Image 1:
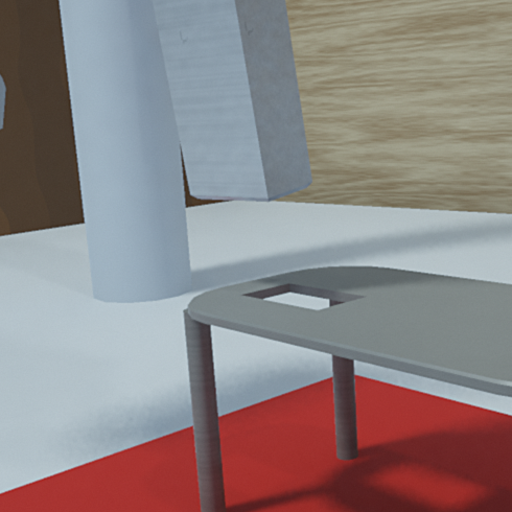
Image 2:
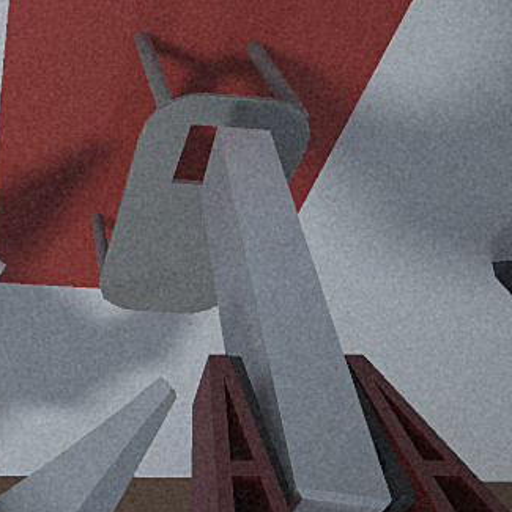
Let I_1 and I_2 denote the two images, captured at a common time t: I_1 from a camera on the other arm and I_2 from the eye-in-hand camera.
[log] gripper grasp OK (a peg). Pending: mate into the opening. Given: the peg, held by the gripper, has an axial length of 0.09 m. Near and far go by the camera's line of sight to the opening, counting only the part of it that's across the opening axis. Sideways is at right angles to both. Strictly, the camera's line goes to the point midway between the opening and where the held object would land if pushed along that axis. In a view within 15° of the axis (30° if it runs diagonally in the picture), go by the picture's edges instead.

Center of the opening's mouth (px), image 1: (302, 295)
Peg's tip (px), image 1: (251, 193)
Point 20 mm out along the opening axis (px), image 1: (296, 189)
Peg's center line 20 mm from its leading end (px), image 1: (233, 88)
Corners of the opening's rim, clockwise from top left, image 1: (240, 294), (289, 283), (367, 296), (317, 310)
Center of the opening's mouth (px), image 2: (201, 156)
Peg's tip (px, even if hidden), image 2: (232, 160)
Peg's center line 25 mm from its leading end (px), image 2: (248, 226)
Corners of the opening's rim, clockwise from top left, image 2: (191, 124), (234, 127), (211, 185), (171, 182)
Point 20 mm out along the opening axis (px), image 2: (219, 200)
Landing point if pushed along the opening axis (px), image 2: (214, 120)
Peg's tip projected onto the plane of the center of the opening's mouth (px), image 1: (258, 288)
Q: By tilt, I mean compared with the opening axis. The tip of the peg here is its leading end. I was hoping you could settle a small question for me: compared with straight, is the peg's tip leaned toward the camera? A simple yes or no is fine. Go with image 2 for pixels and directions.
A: No
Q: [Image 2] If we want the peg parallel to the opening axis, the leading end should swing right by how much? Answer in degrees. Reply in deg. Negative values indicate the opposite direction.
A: -7
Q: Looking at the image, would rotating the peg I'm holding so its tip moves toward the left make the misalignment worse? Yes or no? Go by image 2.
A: No
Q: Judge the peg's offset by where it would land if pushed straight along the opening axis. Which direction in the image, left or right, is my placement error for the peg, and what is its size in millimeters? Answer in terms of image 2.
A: Right, 7 mm
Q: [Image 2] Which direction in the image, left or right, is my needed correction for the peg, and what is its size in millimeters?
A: Left, 7 mm
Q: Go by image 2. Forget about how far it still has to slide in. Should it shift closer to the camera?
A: No
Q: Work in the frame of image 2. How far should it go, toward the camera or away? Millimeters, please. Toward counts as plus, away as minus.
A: -11 mm
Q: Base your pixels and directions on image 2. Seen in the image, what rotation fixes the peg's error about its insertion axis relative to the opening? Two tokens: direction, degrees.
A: clockwise 5
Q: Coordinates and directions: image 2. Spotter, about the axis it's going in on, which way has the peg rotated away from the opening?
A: Counterclockwise
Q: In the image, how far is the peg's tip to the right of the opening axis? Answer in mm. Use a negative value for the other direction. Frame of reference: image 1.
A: -8
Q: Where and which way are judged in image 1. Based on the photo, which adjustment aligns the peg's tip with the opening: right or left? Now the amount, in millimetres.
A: Right, 8 mm
